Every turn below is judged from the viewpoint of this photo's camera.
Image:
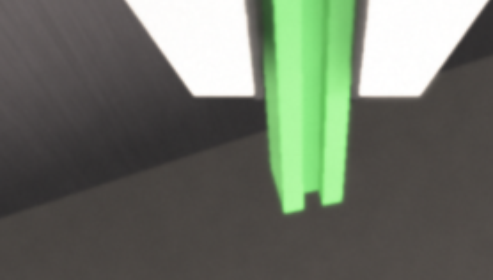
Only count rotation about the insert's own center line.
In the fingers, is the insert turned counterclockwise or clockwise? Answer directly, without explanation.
Counterclockwise
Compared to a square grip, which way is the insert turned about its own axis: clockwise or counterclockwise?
Counterclockwise
